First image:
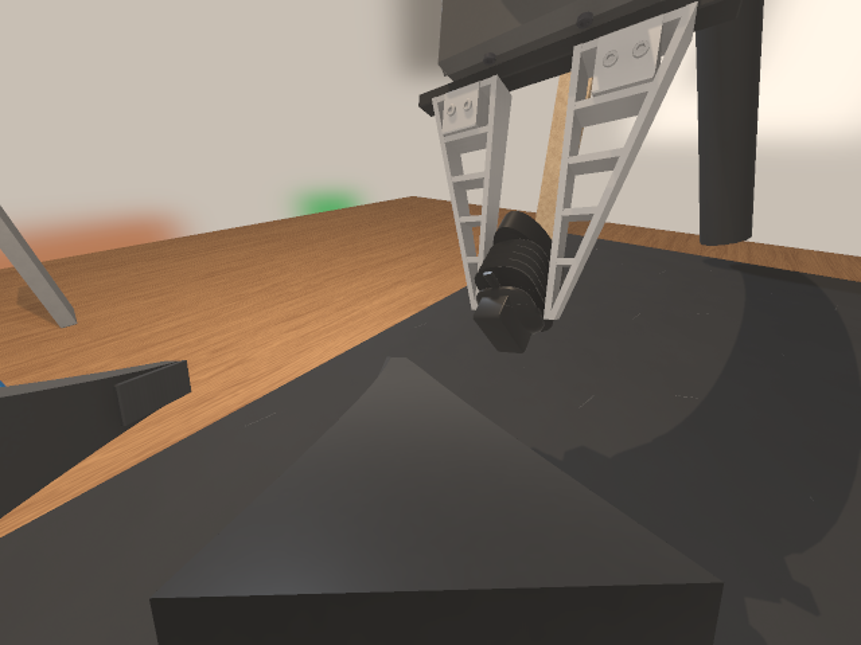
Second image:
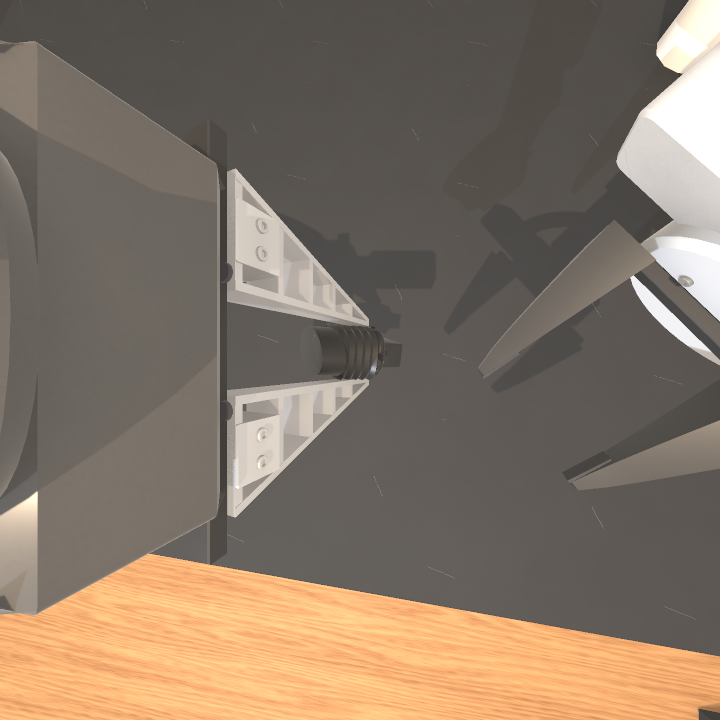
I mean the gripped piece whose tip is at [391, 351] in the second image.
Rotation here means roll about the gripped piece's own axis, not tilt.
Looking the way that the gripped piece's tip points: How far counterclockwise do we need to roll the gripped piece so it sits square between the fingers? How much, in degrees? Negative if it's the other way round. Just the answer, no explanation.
13
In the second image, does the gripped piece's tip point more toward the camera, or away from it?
away
